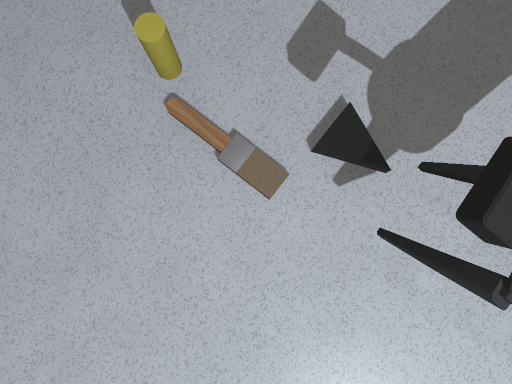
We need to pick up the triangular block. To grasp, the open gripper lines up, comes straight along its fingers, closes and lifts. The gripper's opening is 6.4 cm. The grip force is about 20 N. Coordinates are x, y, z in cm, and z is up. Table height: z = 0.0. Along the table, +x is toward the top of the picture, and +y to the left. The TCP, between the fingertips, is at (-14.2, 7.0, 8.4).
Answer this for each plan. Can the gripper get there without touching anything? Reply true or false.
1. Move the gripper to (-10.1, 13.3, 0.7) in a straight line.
false
